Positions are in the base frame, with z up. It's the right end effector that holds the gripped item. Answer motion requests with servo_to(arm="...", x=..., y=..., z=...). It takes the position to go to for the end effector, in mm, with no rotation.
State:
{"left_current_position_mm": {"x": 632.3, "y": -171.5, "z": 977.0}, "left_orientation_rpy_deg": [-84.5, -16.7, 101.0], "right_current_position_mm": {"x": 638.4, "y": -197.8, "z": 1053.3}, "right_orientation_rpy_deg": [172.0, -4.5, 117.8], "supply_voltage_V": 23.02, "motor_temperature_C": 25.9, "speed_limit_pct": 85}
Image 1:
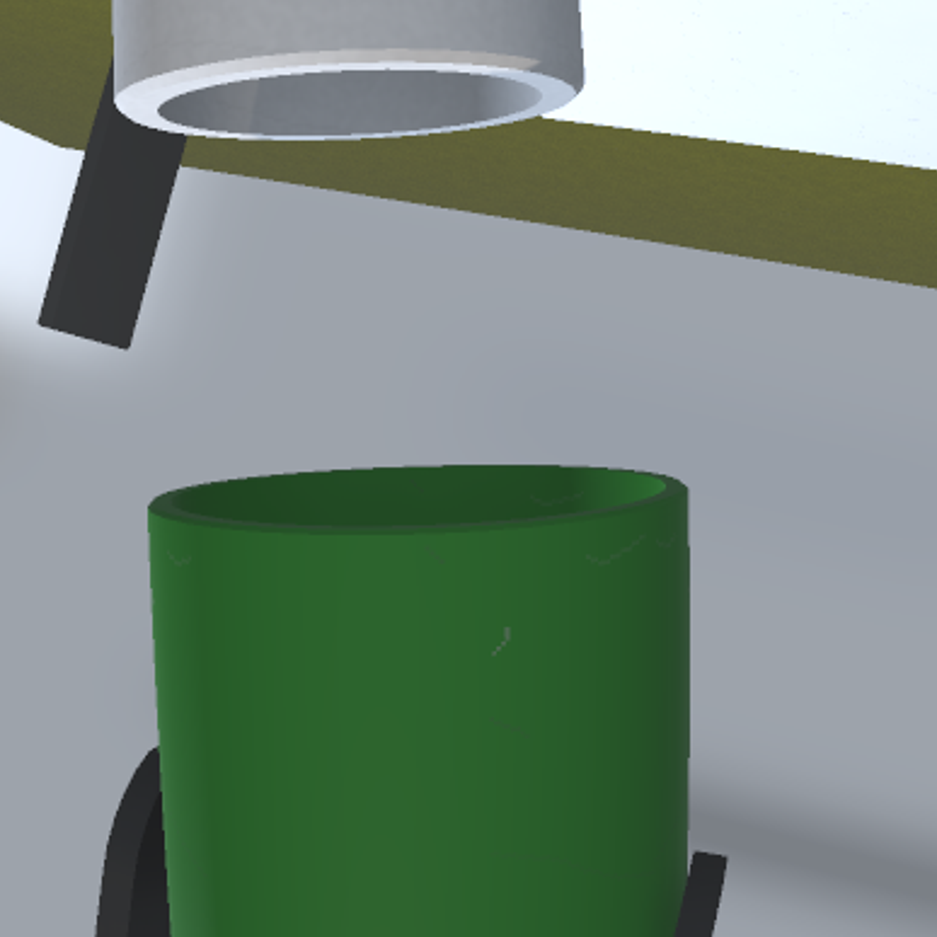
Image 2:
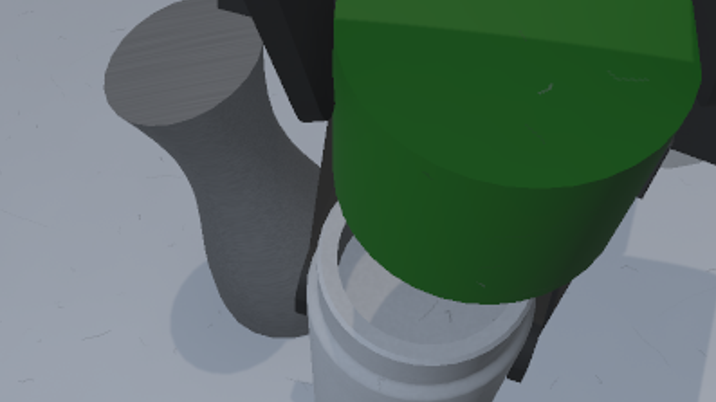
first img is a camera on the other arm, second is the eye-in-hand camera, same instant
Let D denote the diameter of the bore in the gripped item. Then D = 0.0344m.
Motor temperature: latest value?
25.9 C
